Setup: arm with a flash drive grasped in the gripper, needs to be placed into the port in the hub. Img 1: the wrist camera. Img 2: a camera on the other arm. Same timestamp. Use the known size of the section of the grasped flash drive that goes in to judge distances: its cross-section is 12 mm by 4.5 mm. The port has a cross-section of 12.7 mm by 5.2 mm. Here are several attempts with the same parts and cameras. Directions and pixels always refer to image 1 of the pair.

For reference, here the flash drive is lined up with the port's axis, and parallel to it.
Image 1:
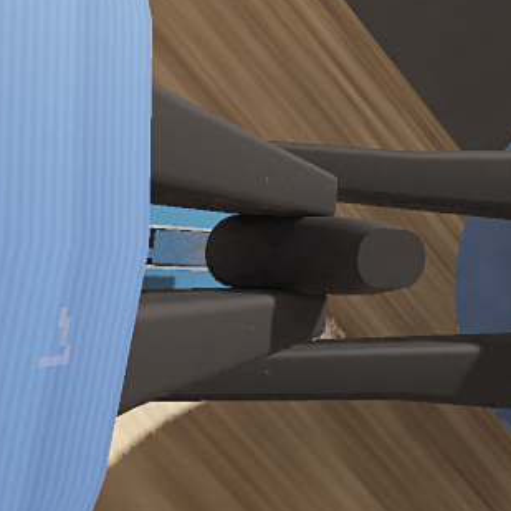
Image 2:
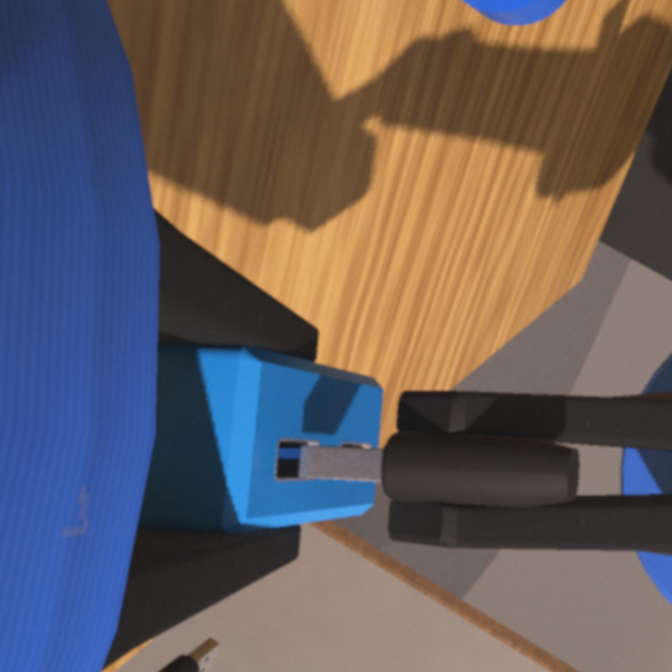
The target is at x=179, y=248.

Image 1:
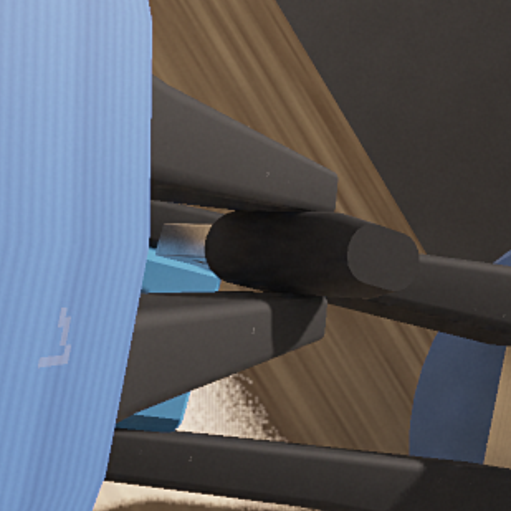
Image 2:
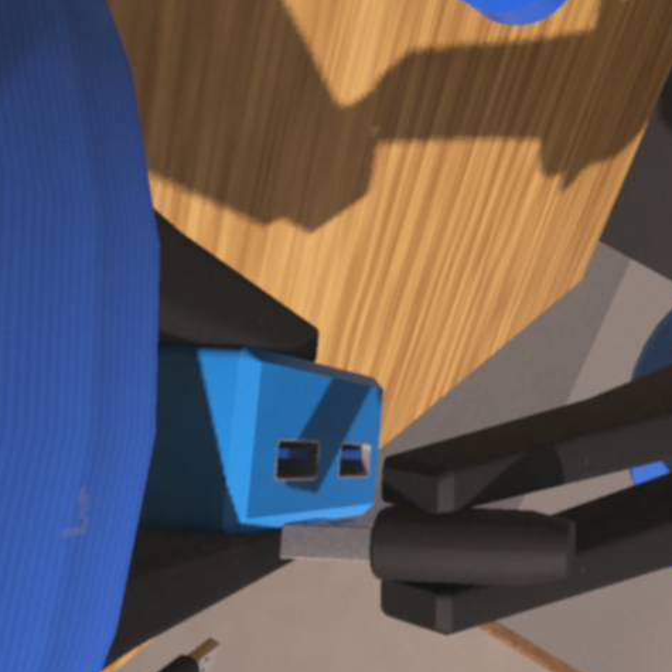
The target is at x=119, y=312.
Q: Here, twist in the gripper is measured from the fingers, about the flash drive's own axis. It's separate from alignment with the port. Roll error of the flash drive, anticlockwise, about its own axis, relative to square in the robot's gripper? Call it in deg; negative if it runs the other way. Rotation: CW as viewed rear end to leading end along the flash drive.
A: -11.5
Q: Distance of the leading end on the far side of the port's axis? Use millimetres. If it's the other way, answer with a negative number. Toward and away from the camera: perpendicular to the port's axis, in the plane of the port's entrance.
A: +7.5
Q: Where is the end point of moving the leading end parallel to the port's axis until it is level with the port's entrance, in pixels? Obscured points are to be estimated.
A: x=180, y=248

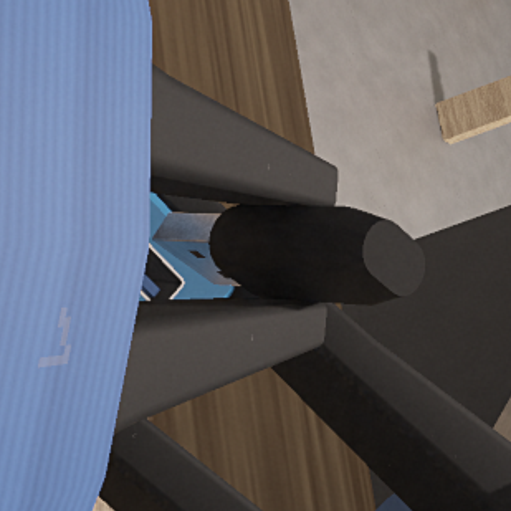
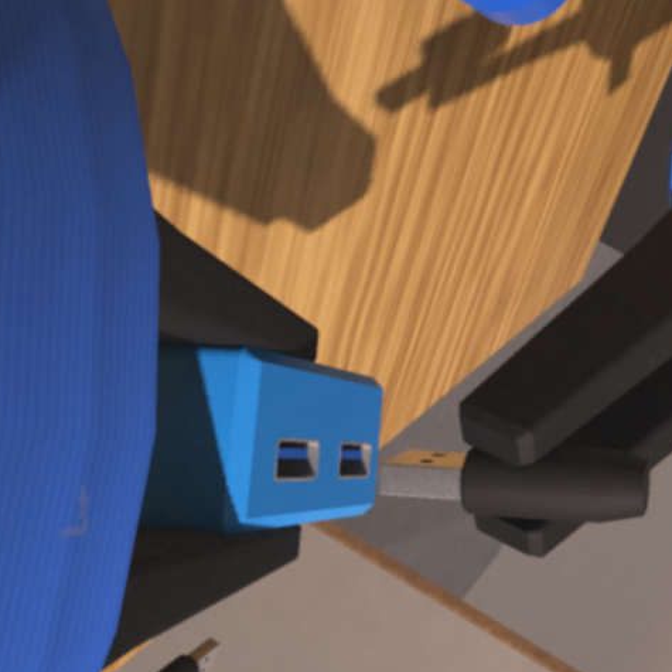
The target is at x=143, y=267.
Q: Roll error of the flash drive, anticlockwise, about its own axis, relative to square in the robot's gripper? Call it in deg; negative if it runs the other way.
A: -29.8
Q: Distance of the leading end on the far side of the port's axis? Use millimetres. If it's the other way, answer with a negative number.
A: -2.2
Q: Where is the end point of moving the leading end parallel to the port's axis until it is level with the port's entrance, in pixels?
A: x=131, y=246

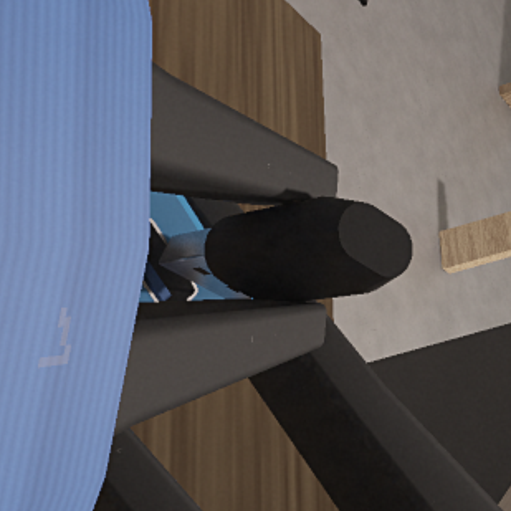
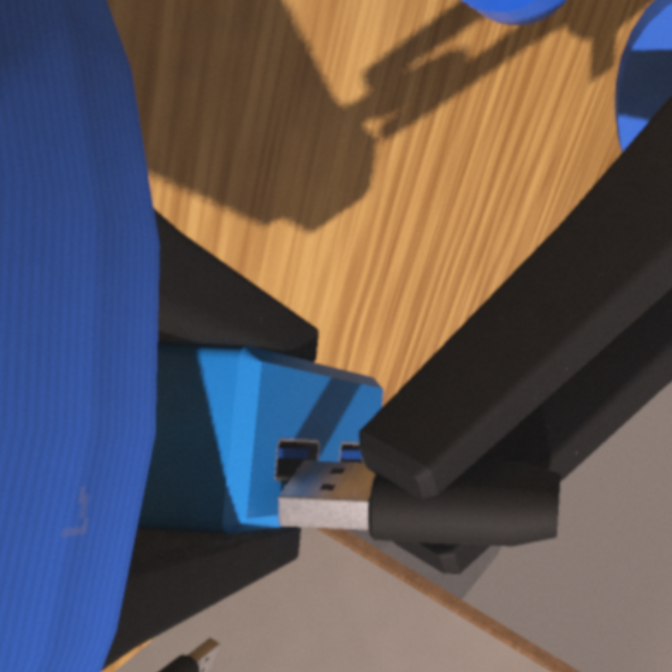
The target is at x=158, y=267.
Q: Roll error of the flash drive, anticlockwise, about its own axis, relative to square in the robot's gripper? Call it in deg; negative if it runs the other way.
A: -25.6
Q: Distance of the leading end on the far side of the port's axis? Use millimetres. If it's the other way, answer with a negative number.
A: +5.7
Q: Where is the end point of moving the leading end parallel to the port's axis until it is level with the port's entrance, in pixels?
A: x=196, y=269
